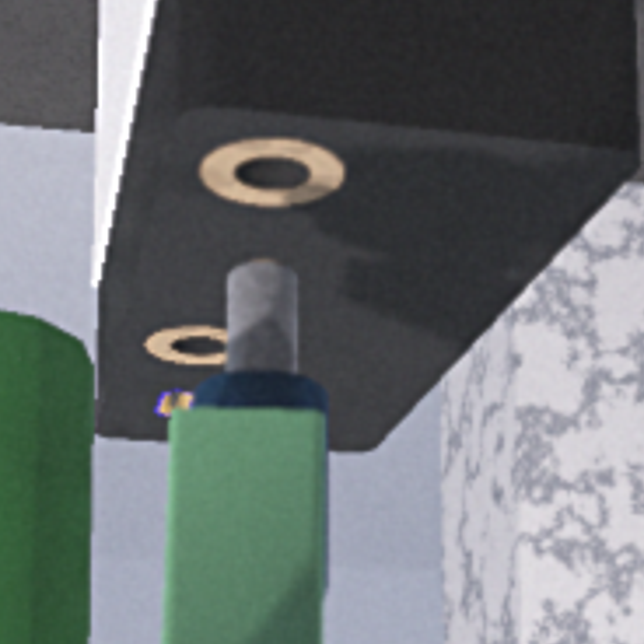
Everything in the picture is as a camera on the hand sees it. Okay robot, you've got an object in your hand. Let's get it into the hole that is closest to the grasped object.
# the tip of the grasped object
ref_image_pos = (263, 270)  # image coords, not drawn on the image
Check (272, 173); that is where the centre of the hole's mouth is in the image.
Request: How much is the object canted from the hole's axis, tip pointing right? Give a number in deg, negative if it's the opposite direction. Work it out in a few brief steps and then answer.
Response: Tip at (263, 270)
10 mm back along its center line: (261, 386)
If it were straight, that would be at (262, 393)
The difference has a component of 1.3 px left
At about 12.96 px/mm, that's 1.3 / 12.96 = 0.1 mm
Its rear end leans asin(0.1 / 10) = 1° that way, so its tip points right
So: 1
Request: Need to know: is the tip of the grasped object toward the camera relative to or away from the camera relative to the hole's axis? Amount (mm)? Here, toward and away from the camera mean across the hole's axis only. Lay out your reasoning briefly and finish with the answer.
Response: Tip at (263, 270), hole at (272, 173)
Gap along the axis ≈ 8.0 mm
Pushed straight in, it lands at (263, 175)
Its miss has a component of 2.5 px away from the camera
Scale that way ≈ 5.73 px/mm
Offset = 2.5 / 5.73 = 0.4 mm
So: 0.4 mm away
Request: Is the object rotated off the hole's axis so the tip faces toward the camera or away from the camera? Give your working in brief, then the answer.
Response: Tip at (263, 270)
10 mm back along its center line: (261, 386)
If it were straight, that would be at (262, 393)
The difference has a component of 5.2 px toward the camera
At about 4.07 px/mm, that's 5.2 / 4.07 = 1.3 mm
Its rear end leans asin(1.3 / 10) = 7° that way, so its tip points away from the camera
So: away
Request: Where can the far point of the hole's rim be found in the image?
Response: (272, 190)
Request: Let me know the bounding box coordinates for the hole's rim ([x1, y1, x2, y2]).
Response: [232, 154, 311, 190]
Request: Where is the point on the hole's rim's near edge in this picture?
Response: (272, 154)
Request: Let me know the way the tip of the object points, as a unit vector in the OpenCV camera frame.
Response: [0.01, -0.96, 0.29]
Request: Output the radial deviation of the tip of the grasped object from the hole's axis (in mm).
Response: 0.8
